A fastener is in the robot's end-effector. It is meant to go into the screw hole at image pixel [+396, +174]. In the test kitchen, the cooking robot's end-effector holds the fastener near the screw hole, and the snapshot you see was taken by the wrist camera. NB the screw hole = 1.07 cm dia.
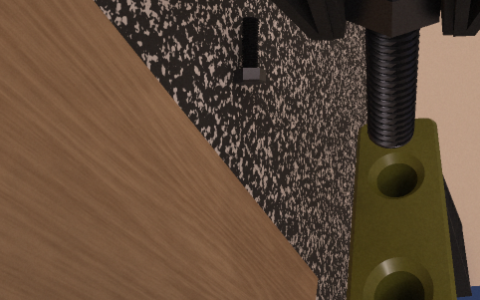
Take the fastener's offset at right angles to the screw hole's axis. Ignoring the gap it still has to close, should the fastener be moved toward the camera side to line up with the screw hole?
No
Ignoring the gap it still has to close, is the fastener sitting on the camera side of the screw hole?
Yes
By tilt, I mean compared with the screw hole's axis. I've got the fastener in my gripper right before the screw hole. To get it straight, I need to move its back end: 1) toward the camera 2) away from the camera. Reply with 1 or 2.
2
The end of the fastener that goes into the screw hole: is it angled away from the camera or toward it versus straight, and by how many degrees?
Away from the camera, 2.8°
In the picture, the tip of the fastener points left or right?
left
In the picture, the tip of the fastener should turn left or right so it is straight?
right
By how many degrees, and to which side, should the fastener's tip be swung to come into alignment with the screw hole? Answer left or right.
6.5 degrees, right
